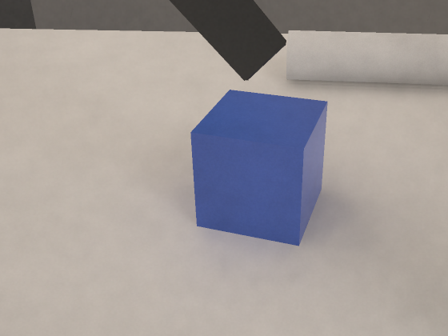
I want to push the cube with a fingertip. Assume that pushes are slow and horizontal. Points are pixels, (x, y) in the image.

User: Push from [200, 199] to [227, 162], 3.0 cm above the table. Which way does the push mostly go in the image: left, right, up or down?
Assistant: up

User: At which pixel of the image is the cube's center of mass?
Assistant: [262, 163]

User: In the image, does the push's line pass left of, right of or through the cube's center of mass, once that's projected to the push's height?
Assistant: Left of it

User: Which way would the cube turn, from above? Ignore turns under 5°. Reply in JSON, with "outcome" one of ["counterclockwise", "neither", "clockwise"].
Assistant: {"outcome": "clockwise"}
